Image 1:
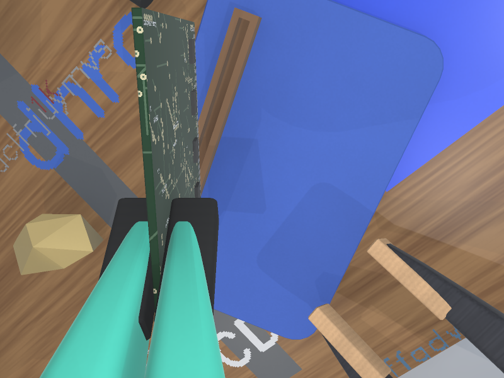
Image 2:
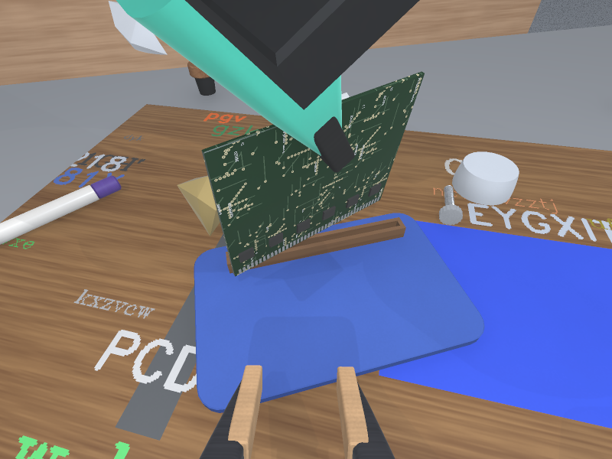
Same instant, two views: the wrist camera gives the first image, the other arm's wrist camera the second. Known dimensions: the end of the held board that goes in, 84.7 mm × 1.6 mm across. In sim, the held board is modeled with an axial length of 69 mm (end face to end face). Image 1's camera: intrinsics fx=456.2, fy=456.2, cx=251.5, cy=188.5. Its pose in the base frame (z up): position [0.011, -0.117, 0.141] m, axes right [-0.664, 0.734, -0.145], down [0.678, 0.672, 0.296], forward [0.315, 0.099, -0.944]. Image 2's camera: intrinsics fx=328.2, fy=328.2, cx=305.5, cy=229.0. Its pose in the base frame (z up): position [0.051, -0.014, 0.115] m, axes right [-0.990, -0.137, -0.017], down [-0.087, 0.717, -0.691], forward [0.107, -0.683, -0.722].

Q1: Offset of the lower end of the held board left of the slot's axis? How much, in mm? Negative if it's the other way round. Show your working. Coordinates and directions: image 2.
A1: Leading end at [313, 233], slot at [318, 239]
Gap along the axis ≈ 5.7 mm
Pushed straight in, it lands at [313, 241]
Its miss has a component of 4.6 px left
Scale that way ≈ 2.01 px/mm
Offset = 4.6 / 2.01 = 2.3 mm
Answer: 2.3
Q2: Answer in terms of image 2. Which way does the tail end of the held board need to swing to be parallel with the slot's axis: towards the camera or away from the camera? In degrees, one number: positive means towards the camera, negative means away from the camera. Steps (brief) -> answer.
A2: If it were straight, the held board would be seen about 43° from end-on
It's seen about 36° from end-on
Its tail end leans 43 - 36 = 7° towards the camera, so its leading end points away from the camera
Answer: -7
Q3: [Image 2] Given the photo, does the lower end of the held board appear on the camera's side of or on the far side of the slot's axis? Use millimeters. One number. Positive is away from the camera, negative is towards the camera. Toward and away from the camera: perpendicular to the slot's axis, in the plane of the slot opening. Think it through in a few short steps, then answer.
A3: Image 2: leading end at [313, 233], slot at [318, 239]
Image 1: leading end at [197, 159], slot at [201, 148]
Let g be the gap along the axis, d the offset away from image 2's camera, and s the offset to the right in image 2
s ≈ -2.3 mm
In image 2 it looks 2.8 mm out along the axis: 0.67 g + 0.74 d + 0.01 s = 2.8
In image 1 it looks 1.9 mm across the axis (down is positive): -0.97 d - 0.24 s = 1.9
Solving: g = 5.7 mm, d = -1.4 mm
Answer: -1.4
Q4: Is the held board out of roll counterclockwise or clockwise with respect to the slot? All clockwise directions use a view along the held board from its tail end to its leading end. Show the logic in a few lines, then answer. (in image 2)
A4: Across its leading end, its midline runs from [238, 273] to [376, 200]
Matched to the slot, that would run from [229, 248] to [390, 220]
So it's rolled about 20° counterclockwise
Answer: Counterclockwise
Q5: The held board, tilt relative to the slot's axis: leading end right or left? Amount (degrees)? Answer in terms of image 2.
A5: Left, 4 deg
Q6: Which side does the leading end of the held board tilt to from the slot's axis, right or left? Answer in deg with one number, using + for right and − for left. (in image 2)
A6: -4
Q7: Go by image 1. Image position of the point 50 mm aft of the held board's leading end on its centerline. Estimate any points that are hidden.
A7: [171, 216]
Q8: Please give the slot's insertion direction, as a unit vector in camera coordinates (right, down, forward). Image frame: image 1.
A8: [0.14, -0.30, 0.94]
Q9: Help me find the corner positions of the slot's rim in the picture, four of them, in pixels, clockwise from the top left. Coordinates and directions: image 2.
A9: [231, 254], [396, 220], [399, 225], [231, 260]
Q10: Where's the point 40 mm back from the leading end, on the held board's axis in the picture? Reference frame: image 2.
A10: [321, 173]
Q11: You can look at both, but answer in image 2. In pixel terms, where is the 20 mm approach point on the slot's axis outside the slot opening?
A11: [318, 209]
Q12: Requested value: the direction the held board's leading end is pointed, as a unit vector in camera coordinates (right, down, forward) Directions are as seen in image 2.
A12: [-0.05, 0.59, 0.80]
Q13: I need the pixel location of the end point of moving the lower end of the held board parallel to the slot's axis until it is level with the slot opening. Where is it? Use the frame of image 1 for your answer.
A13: [201, 155]
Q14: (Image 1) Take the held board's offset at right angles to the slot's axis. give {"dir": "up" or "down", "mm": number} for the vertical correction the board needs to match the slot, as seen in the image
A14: {"dir": "up", "mm": 2.6}
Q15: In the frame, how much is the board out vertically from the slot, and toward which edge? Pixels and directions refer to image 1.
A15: 2.6 mm, toward the bottom edge
